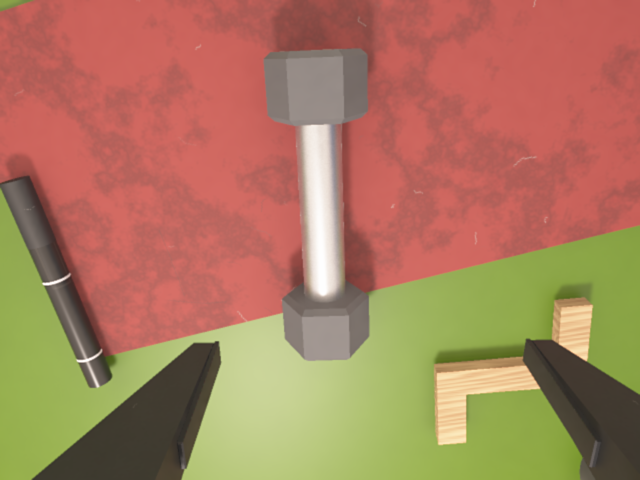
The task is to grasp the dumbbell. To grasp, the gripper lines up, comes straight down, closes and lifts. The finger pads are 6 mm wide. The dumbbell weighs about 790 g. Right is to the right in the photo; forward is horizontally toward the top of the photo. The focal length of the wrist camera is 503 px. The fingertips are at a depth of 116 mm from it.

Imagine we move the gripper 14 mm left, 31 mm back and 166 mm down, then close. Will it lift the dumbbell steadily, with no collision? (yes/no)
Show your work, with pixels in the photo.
Open fingertips: [257, 231] and [382, 230]
Their height above the table: 22 mm
Way in: clear.
The fingers overlap it by 13 mm from their tips.
Width at the pads: 24 mm
Once gripped, the pads press on it head-on.
Weight: about 790 g
Center of mass: [321, 211], 11 mm horizontally from the middle of where it's gripped
The pads can hold that.
Answer: yes

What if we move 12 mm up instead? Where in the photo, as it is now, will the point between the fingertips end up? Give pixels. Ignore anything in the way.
[376, 381]

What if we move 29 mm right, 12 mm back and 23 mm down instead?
[465, 342]
